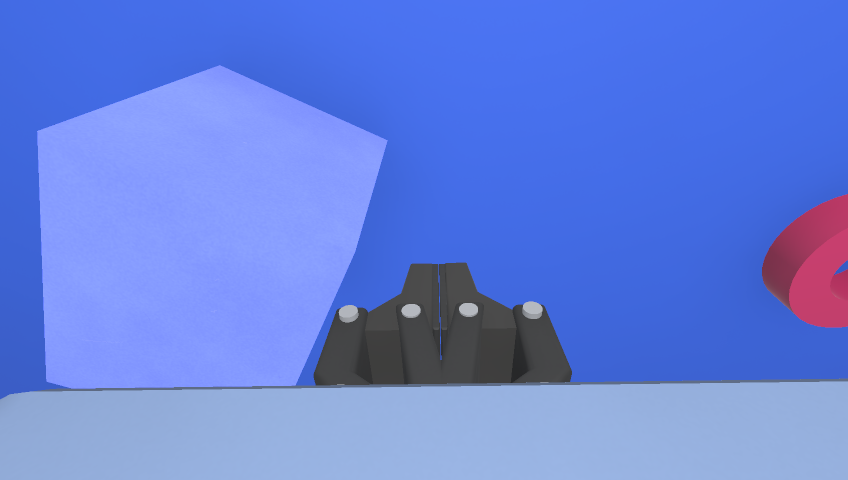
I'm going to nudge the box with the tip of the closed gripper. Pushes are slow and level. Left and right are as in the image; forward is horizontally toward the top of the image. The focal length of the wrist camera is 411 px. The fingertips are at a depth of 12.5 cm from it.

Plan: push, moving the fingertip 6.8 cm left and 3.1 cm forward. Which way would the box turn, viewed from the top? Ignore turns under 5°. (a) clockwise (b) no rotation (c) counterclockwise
c

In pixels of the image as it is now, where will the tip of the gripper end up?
(185, 195)

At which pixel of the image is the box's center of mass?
(243, 242)

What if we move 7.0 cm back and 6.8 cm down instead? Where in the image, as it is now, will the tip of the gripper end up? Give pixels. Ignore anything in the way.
(434, 313)

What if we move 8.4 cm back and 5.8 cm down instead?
(434, 345)

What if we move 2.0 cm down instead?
(438, 253)

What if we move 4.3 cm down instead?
(437, 220)

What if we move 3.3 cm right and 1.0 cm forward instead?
(554, 263)

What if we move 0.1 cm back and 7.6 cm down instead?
(436, 188)

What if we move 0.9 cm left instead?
(408, 289)

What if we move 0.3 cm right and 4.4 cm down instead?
(445, 220)
